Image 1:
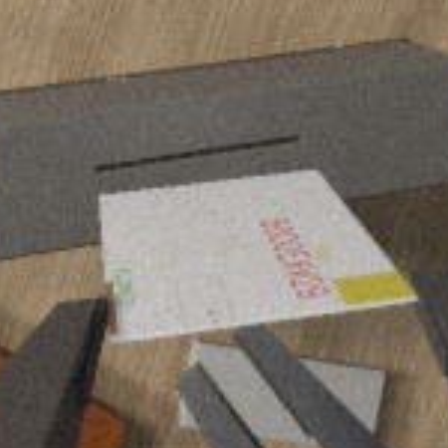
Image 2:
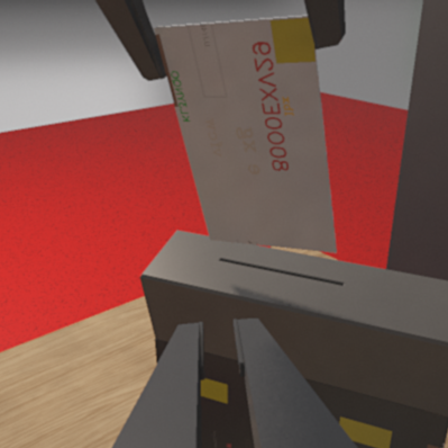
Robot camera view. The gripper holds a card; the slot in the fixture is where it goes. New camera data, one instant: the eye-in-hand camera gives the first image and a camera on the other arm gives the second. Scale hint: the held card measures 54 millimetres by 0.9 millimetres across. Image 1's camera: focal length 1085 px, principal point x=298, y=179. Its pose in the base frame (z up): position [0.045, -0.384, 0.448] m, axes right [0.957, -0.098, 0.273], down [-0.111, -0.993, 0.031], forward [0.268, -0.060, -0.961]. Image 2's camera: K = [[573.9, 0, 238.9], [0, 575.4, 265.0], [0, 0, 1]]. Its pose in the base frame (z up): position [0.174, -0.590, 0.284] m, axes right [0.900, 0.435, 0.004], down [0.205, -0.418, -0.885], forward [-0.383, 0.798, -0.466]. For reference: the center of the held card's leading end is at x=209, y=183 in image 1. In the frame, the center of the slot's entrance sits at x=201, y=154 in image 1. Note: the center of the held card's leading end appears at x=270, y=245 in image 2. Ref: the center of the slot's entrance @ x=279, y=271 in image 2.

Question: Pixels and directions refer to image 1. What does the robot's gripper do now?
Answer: Tilt the card's rear end 6° right, pivoting on its tip. Move the card 1.5 mm right and 3.8 mm toward the top of the picture. Then guide it straight in.
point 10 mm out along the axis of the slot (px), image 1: x=210, y=163
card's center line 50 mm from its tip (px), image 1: x=238, y=251
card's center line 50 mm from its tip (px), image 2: x=248, y=129
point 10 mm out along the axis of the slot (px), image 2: x=278, y=252
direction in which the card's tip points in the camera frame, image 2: [0.18, 0.78, 0.60]
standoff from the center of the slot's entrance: 15.6 mm
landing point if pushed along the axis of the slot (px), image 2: x=272, y=275
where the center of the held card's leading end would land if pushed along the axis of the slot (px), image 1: x=196, y=168
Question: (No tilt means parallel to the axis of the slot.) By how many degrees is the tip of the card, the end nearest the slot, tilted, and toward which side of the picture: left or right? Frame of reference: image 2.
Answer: 6° to the right
